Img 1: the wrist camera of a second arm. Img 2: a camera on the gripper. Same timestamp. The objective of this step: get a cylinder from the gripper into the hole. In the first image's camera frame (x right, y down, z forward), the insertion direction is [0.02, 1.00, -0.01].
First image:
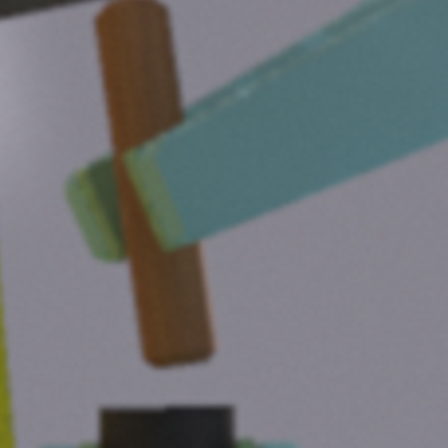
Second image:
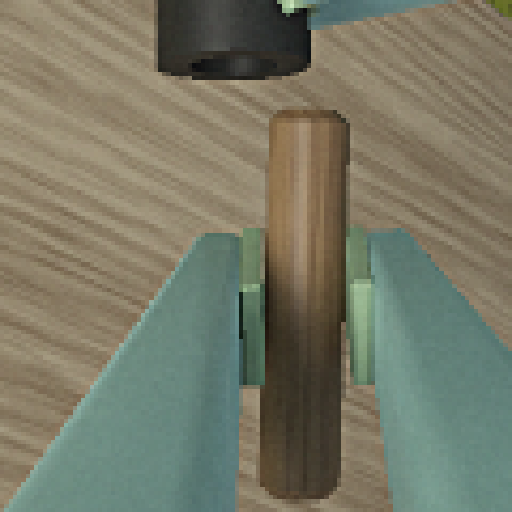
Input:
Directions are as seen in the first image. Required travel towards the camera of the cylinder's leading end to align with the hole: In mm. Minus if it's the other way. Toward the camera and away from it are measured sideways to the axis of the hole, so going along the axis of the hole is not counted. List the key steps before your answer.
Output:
The first image: tip at [181, 366], hole at [166, 406]
The second image: tip at [309, 110], hole at [233, 66]
Let g be the gap along the axis, d the offset away from the first image's camera, and s the offset to the right in the first image
s ≈ 2.0 mm
In the first image it looks 4.9 mm out along the axis: 1.0 g - 0.01 d = 4.9
In the second image it looks 8.7 mm across the axis (right is positive): -0.87 d + 0.49 s = 8.7
Solving: g = 4.8 mm, d = -8.9 mm
Final answer: -8.9
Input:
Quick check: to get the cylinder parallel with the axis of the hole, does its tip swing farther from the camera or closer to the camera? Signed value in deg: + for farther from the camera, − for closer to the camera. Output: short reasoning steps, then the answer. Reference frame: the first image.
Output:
Tip at [181, 366]
30 mm back along its center line: [146, 123]
If it were straight, that would be at [177, 121]
The difference has a component of 1.0 px closer to the camera
At about 1.93 px/mm, that's 1.0 / 1.93 = 0.5 mm
Its tail end leans asin(0.5 / 30) = 1° that way, so its tip points farther from the camera
Final answer: -1
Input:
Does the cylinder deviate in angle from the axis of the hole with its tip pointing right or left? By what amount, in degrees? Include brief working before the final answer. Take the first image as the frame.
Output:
Tip at [181, 366]
30 mm back along its center line: [146, 123]
If it were straight, that would be at [177, 121]
The difference has a component of 30.2 px left
At about 8.17 px/mm, that's 30.2 / 8.17 = 3.7 mm
Its tail end leans asin(3.7 / 30) = 7° that way, so its tip points right
Final answer: right, 7 degrees
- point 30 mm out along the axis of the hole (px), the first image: [162, 175]
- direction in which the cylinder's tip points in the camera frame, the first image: [0.14, 0.99, 0.01]
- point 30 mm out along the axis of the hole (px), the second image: [237, 328]
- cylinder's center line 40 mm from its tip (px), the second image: [299, 454]
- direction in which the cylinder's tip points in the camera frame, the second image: [0.03, -1.00, 0.03]
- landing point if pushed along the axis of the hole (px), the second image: [308, 69]
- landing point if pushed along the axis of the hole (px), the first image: [182, 405]
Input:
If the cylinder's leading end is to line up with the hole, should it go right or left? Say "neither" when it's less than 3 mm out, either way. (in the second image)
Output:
left
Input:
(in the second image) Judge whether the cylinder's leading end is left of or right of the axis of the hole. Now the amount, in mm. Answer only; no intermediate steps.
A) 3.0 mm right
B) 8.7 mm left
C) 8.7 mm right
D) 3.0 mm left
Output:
C
